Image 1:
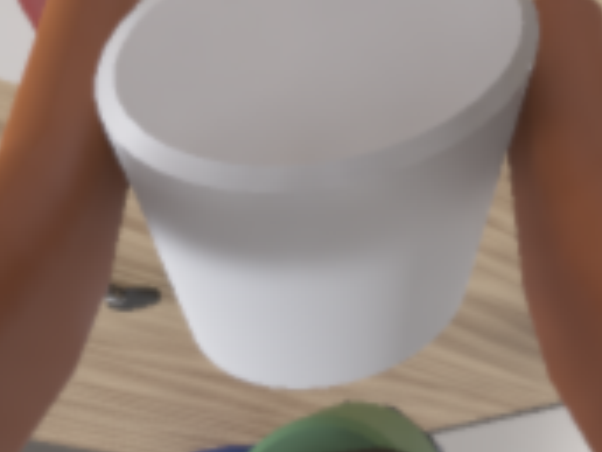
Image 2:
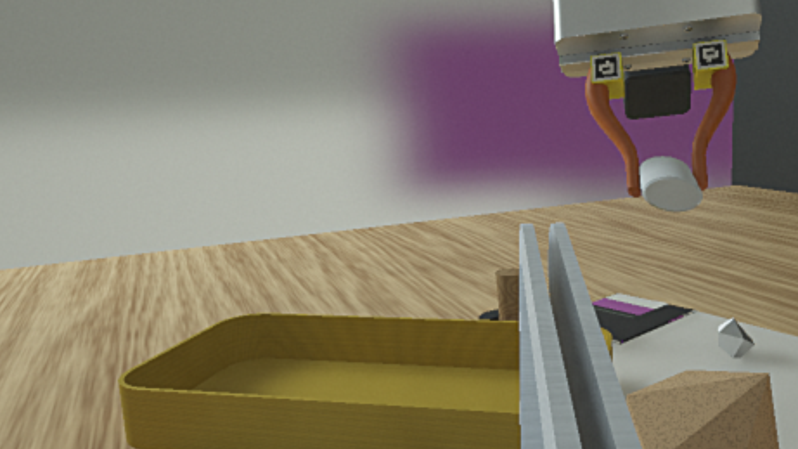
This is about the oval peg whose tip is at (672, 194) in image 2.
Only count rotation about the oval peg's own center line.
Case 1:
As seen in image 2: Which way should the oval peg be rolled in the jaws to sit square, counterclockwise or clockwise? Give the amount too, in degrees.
Counterclockwise, 12°
